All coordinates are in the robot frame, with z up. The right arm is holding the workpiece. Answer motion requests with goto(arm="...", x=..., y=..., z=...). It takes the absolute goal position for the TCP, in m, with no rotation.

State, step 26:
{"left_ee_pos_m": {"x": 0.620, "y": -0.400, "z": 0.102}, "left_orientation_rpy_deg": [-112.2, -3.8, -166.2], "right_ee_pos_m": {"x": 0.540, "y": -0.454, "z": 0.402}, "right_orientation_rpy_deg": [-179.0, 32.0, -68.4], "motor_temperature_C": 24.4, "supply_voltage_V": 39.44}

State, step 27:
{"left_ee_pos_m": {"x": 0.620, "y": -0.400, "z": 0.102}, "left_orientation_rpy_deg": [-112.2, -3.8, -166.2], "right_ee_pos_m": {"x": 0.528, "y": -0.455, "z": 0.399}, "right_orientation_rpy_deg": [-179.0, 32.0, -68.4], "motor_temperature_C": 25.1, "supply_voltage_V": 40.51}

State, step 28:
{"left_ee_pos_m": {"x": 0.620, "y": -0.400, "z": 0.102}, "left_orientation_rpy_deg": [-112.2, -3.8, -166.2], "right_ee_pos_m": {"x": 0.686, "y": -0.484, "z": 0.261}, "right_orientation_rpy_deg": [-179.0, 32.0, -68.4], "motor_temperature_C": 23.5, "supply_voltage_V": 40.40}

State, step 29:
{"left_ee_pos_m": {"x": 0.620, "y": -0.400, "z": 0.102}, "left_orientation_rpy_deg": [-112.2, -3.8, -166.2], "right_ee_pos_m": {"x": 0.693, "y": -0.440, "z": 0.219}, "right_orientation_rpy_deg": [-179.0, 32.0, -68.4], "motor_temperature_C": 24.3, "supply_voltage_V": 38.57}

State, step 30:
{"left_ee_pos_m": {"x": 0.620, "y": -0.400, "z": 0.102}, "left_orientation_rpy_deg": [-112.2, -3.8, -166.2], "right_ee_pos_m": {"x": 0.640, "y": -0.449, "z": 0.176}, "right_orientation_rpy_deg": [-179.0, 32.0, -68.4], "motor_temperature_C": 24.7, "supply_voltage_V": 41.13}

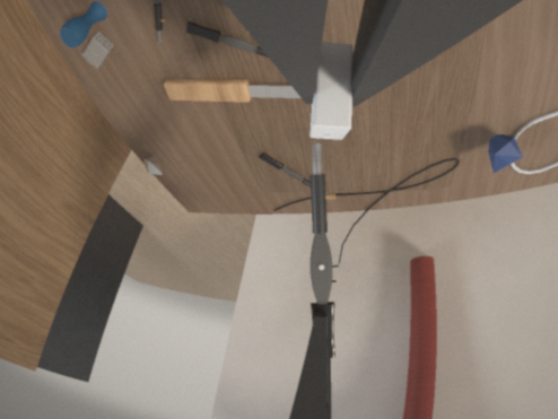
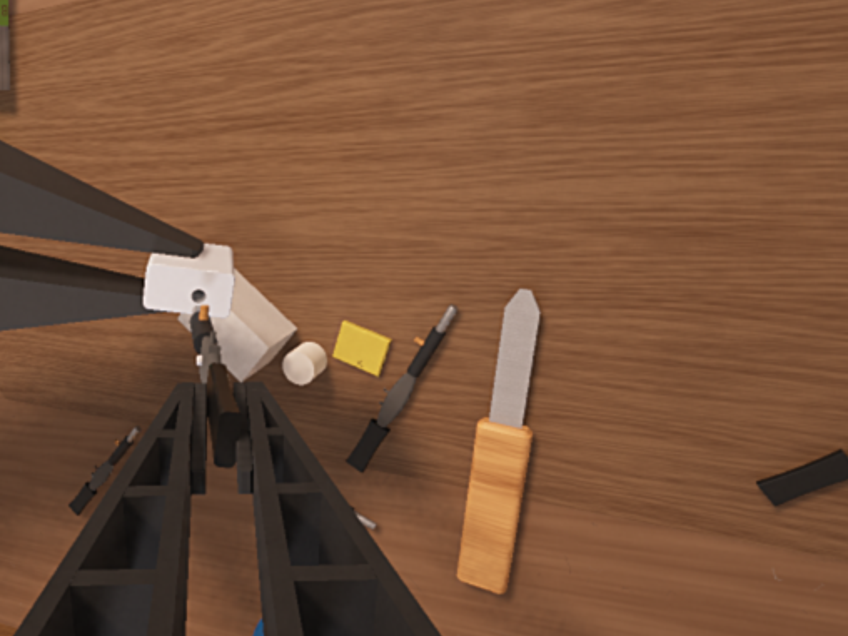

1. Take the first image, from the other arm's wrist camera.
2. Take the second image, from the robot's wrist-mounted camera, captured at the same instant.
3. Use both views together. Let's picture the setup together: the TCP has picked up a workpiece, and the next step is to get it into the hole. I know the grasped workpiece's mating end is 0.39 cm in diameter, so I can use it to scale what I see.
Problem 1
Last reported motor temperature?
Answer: 24.7 C
